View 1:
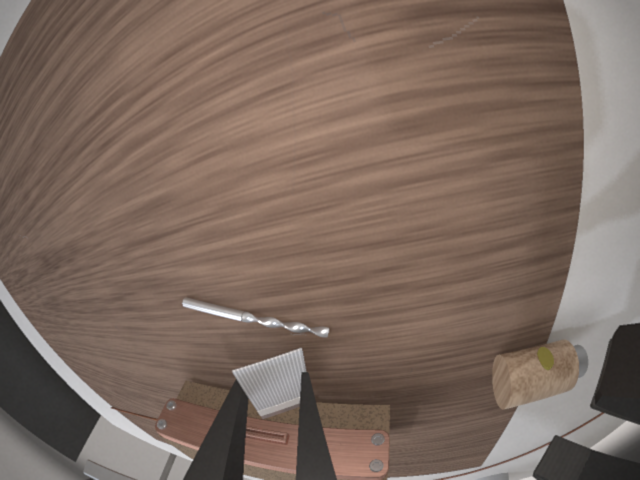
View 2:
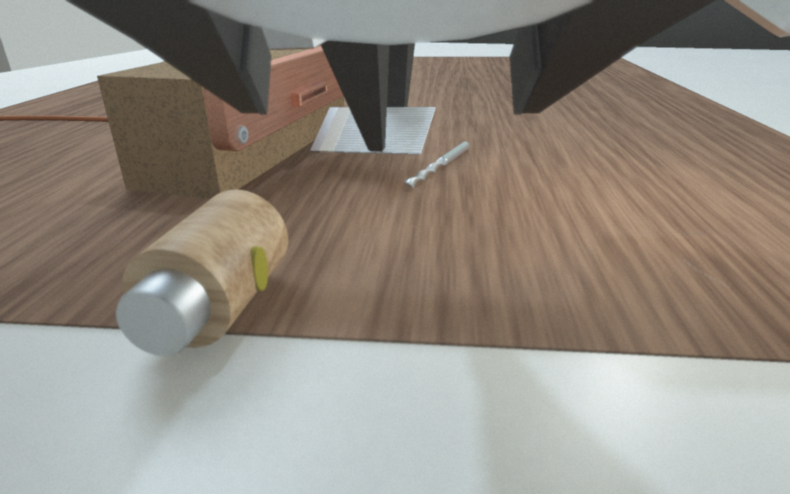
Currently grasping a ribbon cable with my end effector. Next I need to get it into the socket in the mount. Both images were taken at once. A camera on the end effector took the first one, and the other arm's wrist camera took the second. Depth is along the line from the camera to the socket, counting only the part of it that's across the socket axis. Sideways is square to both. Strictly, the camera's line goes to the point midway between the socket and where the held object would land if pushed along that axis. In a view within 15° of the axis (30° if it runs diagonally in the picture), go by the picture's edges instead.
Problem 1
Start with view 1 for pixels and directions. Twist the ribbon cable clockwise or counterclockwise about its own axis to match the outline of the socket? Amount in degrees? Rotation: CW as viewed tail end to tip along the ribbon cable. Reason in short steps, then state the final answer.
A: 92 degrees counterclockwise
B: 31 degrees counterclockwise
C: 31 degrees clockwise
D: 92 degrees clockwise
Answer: Across its tip, its midline runs from (262, 418) to (311, 400)
Matched to the socket, that would run from (262, 405) to (313, 413)
So it's rolled about 31° counterclockwise
Answer: C
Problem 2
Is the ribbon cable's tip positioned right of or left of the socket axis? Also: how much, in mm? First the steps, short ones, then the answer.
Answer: Tip at (287, 409), socket at (257, 432)
Gap along the axis ≈ 7.5 mm
Pushed straight in, it lands at (290, 416)
Its miss has a component of 36.5 px right
Scale that way ≈ 2.09 px/mm
Offset = 36.5 / 2.09 = 17.5 mm
Answer: 17.5 mm right
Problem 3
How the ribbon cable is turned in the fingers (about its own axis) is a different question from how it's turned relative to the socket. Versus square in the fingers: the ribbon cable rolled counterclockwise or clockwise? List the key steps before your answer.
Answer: Across its tip, its midline runs from (262, 418) to (311, 400)
Square in the fingers, that would run from (261, 409) to (314, 409)
So it's rolled about 22° counterclockwise
Answer: counterclockwise
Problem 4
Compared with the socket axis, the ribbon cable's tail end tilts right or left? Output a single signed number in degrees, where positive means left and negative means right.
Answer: 0
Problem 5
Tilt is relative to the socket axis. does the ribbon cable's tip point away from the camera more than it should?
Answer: yes
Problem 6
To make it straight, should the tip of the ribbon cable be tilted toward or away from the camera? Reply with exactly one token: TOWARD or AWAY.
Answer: TOWARD
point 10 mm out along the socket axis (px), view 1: (251, 424)
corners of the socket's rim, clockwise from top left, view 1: (234, 425), (283, 435), (282, 438), (233, 429)
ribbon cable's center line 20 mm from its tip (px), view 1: (279, 392)
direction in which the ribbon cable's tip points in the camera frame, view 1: [0.05, 0.82, 0.58]
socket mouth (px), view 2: (315, 93)
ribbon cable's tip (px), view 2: (320, 129)
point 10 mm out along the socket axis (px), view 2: (337, 94)
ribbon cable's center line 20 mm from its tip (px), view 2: (366, 129)
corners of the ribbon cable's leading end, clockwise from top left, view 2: (329, 107), (330, 109), (311, 152), (310, 150)
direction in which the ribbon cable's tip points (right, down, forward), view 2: [-0.93, -0.09, 0.36]
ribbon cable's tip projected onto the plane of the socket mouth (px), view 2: (303, 128)
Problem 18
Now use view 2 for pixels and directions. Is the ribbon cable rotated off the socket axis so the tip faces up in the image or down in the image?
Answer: down
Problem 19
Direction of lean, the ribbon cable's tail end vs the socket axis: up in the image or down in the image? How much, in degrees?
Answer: 3 degrees up
